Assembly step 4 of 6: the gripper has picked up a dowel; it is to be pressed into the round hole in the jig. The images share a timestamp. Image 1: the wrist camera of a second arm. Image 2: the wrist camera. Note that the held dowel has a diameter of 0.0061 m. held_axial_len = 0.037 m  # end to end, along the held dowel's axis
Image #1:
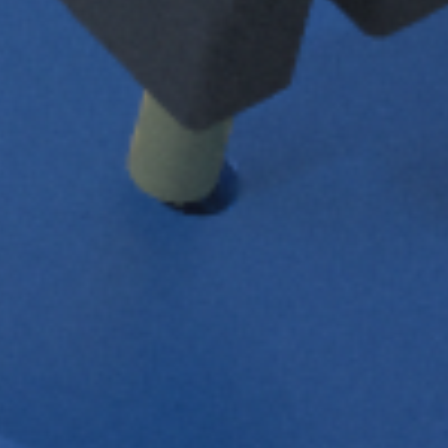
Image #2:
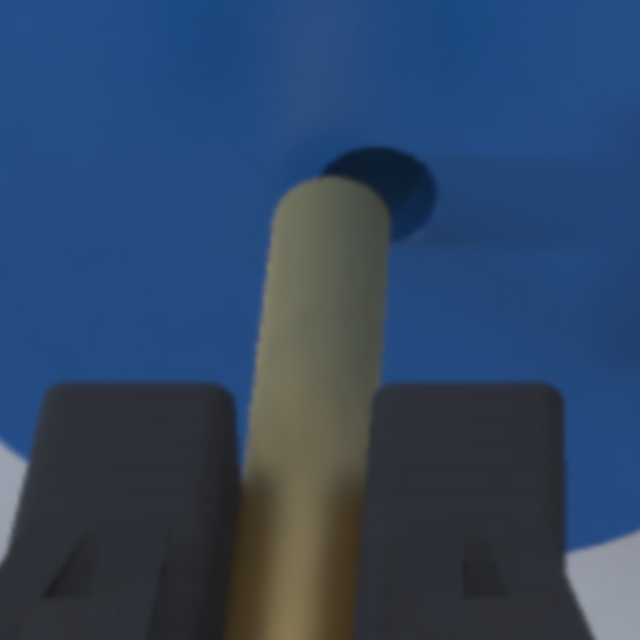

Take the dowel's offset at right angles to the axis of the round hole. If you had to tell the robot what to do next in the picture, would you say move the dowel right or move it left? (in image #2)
I'd say move it right.
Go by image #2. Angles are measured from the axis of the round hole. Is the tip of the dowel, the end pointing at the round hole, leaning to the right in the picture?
Yes
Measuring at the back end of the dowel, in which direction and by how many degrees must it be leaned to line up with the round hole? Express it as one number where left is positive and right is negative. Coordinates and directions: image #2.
-2°
